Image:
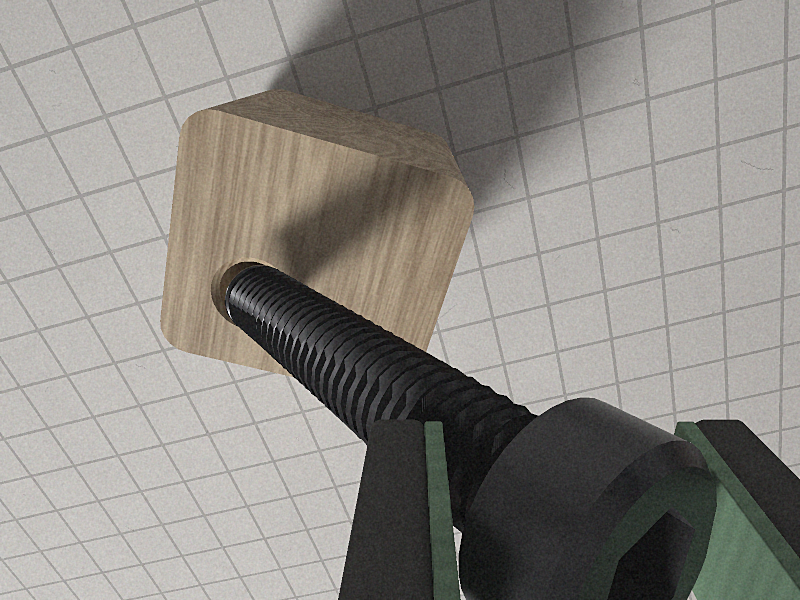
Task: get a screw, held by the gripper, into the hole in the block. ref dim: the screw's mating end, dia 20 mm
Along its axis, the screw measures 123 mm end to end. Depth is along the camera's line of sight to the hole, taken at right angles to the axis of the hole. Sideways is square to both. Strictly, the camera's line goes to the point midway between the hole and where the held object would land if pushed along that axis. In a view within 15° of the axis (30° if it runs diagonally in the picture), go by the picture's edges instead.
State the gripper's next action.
Swing the screw's rear end 24 degrees to the left and 25 degrees further from the camera, pivoting on its tip. Shift the screw 2.0 mm to the left and 4.8 mm further from the camera. Then push it straight in.
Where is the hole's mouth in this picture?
[251, 294]
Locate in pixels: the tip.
[257, 296]
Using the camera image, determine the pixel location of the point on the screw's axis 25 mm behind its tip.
[292, 321]
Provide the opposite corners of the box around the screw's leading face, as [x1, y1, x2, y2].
[226, 266, 287, 326]
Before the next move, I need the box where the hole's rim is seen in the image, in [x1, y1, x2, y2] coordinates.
[217, 263, 284, 324]
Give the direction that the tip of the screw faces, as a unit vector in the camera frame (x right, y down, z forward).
[-0.56, -0.25, 0.79]
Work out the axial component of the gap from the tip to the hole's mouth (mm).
7.9
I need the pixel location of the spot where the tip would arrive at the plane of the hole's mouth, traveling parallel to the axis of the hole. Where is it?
[264, 286]
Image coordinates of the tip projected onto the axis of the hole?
[244, 306]
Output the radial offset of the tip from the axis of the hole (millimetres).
5.2
